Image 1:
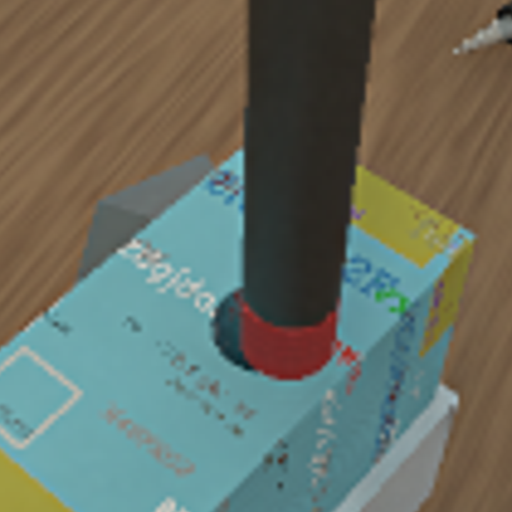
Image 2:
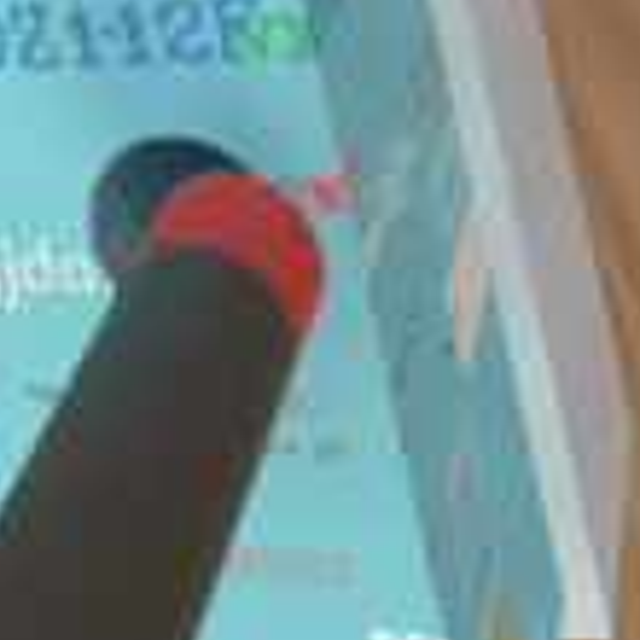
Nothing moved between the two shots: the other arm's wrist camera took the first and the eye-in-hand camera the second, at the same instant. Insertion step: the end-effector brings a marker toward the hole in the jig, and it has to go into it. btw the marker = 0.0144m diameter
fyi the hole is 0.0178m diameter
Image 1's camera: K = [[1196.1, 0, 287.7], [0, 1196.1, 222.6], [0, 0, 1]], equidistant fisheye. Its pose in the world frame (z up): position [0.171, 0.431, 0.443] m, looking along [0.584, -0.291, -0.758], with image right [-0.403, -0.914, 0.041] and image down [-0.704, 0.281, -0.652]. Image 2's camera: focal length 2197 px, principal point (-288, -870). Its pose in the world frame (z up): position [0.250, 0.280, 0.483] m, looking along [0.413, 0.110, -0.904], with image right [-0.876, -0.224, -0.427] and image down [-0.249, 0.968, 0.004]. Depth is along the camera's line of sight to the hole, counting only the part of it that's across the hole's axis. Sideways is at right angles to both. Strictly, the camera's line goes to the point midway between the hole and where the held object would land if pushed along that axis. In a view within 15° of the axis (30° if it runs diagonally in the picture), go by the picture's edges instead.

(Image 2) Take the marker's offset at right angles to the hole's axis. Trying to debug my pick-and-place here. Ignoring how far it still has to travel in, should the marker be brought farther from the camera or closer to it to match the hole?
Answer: Farther

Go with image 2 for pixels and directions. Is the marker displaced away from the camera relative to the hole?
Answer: No

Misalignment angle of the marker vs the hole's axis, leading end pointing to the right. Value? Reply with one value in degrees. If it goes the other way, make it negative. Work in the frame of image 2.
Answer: 0

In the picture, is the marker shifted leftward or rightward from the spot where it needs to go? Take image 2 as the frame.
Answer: It's shifted rightward.

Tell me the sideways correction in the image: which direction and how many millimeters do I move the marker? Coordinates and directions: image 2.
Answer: Left, 4.2 mm
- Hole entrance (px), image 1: (268, 326)
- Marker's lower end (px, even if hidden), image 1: (287, 345)
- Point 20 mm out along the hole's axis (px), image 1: (272, 244)
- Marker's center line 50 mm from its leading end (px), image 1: (304, 108)
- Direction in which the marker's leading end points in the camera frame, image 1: [-0.04, 0.65, 0.76]
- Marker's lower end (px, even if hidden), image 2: (242, 250)
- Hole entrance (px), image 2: (188, 240)
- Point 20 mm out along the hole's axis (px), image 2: (129, 356)
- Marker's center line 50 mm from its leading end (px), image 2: (82, 604)
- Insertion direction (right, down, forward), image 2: [0.43, 0.00, 0.90]
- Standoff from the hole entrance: 0.1 mm
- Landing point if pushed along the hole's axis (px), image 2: (242, 249)
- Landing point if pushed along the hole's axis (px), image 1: (287, 345)
